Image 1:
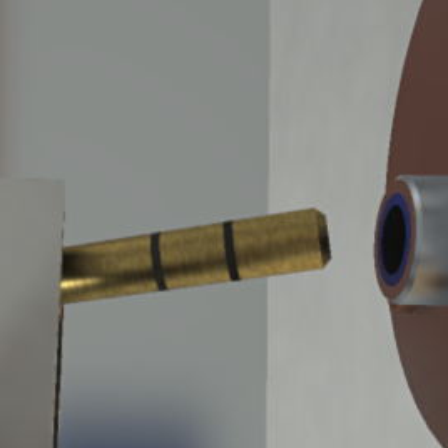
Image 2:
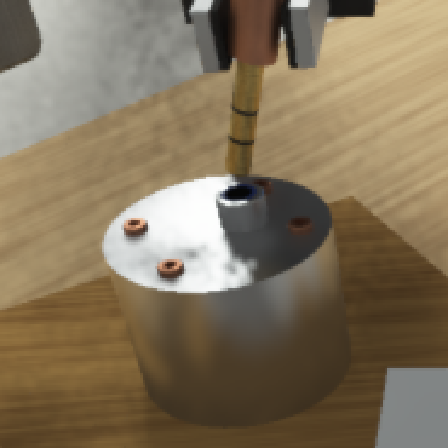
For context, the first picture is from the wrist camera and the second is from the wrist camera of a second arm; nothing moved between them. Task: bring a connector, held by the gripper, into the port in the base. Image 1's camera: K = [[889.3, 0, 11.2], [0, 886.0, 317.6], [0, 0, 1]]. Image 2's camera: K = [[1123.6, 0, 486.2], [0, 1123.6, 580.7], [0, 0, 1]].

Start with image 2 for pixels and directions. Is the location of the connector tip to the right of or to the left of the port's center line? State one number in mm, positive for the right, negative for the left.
1
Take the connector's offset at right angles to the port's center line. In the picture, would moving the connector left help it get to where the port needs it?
Yes
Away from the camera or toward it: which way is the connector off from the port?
toward
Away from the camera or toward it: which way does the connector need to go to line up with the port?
away
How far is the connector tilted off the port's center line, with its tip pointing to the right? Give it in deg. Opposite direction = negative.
-17
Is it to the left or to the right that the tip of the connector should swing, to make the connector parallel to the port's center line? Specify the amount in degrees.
right, 17°
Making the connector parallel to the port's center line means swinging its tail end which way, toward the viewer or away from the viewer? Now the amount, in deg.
away, 5°
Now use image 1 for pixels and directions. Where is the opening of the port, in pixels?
(393, 240)
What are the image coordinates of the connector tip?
(328, 236)
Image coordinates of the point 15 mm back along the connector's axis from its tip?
(180, 258)
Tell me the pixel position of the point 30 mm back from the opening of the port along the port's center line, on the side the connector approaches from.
(89, 232)
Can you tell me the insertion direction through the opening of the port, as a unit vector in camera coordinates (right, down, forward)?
[1.00, 0.03, -0.08]
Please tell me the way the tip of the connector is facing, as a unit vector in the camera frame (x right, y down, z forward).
[0.94, -0.12, -0.33]
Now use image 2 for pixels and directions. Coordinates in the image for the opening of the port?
(238, 193)
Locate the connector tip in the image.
(237, 172)
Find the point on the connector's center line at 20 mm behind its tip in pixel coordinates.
(246, 95)
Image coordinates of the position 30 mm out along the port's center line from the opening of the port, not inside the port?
(213, 73)
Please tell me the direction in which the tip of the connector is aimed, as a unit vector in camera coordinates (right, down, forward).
[-0.27, 0.66, 0.70]
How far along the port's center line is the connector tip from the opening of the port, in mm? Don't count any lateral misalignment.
6 mm
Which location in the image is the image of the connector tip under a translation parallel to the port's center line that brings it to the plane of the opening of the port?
(241, 194)
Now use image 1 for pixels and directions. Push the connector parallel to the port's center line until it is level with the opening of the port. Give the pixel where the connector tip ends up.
(389, 238)
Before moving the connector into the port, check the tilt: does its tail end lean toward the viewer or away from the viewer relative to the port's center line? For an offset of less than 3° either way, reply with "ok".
away
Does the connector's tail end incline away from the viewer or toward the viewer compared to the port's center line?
away
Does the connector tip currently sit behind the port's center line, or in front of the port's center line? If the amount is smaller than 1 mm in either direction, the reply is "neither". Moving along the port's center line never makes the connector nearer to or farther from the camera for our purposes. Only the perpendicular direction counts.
behind
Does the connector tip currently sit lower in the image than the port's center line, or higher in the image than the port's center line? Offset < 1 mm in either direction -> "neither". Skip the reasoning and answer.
neither
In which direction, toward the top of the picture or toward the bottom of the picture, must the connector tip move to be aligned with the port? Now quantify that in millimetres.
0 mm
